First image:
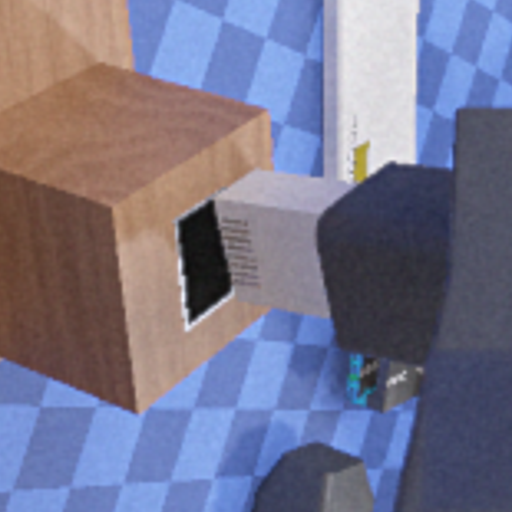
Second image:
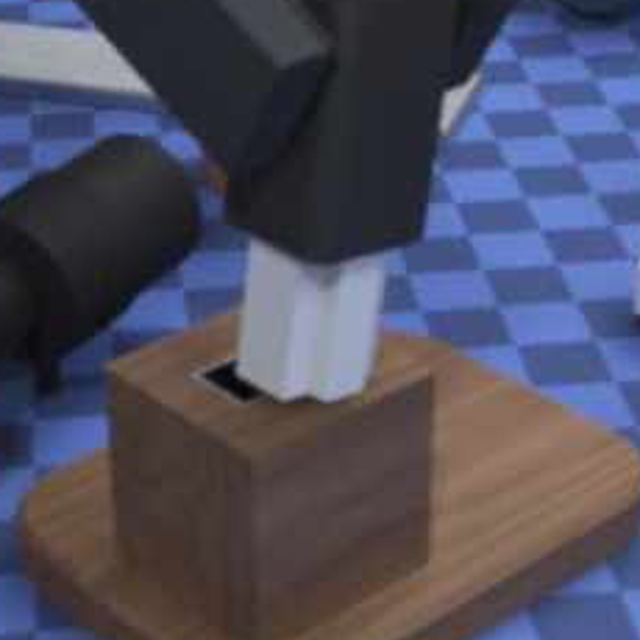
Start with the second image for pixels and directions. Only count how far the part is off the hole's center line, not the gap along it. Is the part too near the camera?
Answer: Yes
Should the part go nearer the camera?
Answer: No
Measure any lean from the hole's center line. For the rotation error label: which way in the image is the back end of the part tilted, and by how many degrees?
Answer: Right, 7°
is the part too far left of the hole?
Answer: no
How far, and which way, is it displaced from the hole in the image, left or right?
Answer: 4 mm right
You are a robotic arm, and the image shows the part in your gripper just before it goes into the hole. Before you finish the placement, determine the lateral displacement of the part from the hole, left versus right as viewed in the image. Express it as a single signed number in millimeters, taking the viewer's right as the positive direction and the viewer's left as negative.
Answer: +4 mm
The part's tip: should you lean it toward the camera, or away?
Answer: away
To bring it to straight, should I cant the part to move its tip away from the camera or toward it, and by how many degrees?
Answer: Tip away from the camera, 6°
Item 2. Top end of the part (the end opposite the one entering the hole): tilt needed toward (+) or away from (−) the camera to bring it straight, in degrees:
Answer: 6°
